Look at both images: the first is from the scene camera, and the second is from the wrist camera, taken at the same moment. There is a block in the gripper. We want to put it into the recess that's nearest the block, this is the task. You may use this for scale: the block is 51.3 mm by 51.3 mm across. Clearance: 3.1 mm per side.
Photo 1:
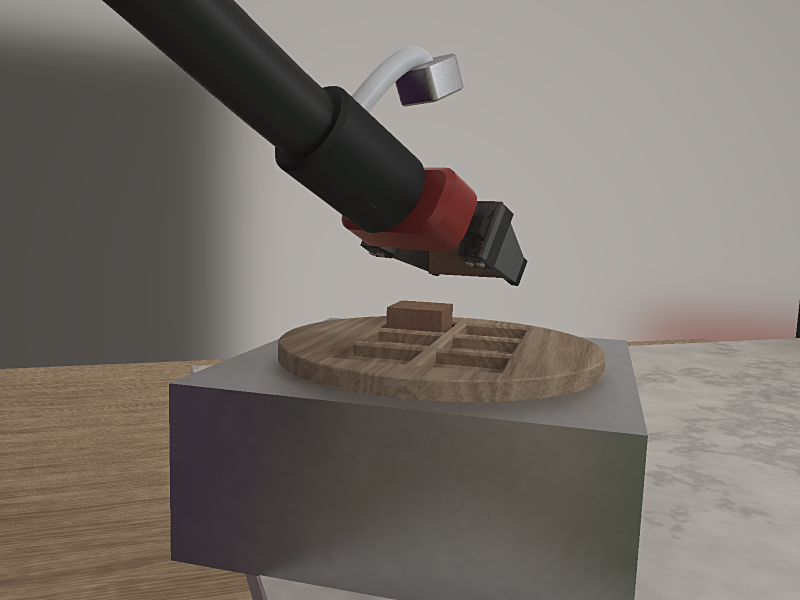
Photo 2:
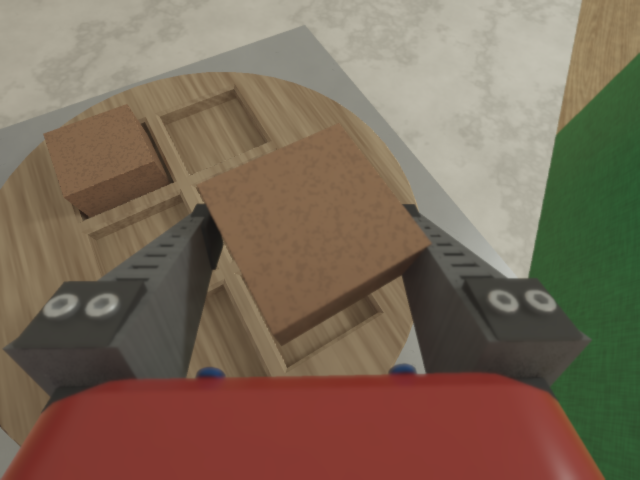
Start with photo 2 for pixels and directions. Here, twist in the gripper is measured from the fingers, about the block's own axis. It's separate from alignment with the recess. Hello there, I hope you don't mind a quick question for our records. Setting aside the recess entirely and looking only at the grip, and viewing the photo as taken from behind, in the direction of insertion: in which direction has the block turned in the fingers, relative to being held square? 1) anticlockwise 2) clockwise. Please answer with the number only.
1
